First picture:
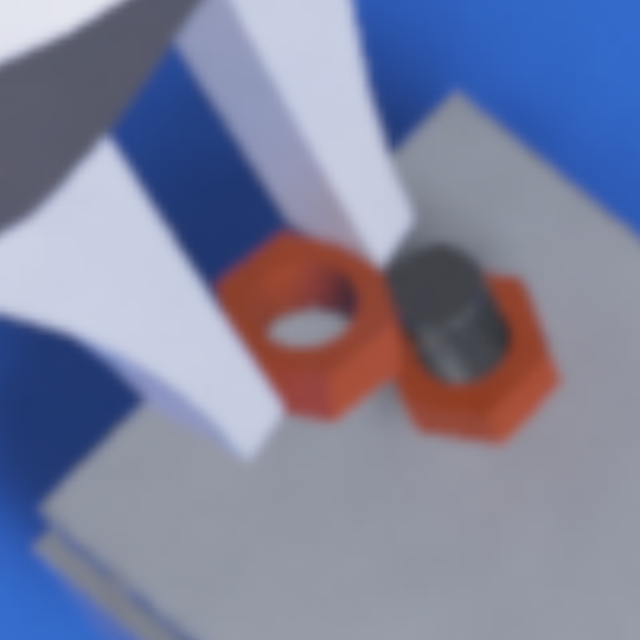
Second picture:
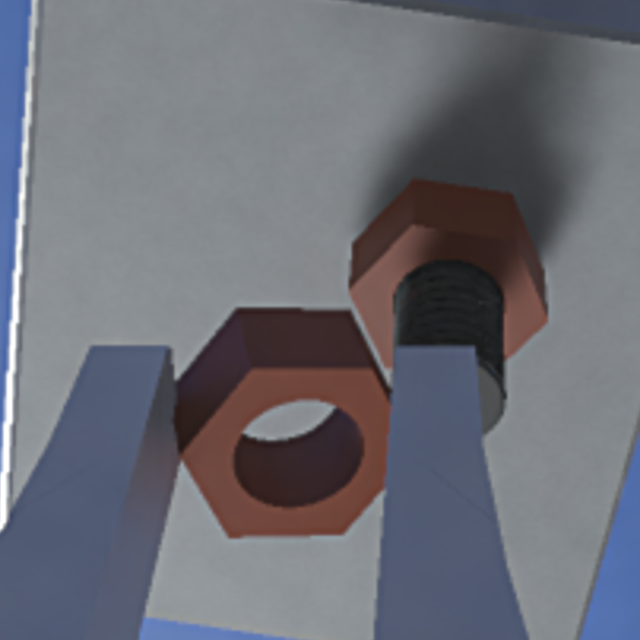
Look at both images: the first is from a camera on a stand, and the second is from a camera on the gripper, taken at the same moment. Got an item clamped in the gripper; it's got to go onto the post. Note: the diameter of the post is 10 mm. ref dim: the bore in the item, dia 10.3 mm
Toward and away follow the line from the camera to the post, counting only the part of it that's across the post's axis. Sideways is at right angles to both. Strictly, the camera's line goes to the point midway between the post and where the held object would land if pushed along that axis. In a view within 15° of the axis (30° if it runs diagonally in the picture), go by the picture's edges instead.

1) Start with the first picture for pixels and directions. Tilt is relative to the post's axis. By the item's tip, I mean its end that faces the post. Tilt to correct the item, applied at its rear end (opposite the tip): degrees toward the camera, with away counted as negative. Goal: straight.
7.5°
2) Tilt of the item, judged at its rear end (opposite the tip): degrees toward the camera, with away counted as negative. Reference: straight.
-7.5°
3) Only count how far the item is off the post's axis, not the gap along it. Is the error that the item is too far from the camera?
No
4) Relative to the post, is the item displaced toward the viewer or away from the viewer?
Toward the viewer
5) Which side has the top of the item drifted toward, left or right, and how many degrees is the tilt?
Right, 12.3°
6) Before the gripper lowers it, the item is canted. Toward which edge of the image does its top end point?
Right
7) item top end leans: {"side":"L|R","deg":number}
{"side":"R","deg":12.3}
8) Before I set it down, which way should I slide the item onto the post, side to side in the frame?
Right
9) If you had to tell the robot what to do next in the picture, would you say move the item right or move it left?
I'd say move it right.
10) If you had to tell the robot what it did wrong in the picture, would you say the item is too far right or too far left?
I'd say it's too far left.
